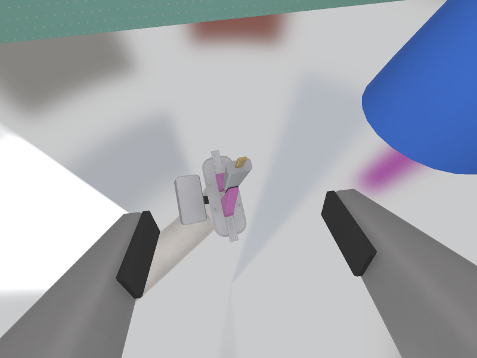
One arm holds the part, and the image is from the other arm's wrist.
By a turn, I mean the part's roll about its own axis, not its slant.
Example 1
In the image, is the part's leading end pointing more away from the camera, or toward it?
toward
